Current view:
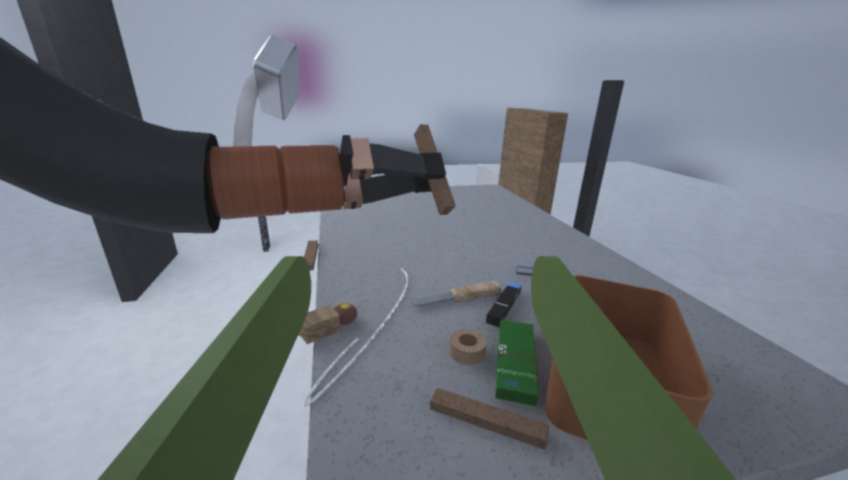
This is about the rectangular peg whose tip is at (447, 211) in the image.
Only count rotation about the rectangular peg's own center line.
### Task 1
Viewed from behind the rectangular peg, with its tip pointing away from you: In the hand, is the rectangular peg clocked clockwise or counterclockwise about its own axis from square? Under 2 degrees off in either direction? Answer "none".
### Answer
counterclockwise
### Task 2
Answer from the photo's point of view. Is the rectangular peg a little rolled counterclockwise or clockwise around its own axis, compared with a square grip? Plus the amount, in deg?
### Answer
clockwise, 9 degrees
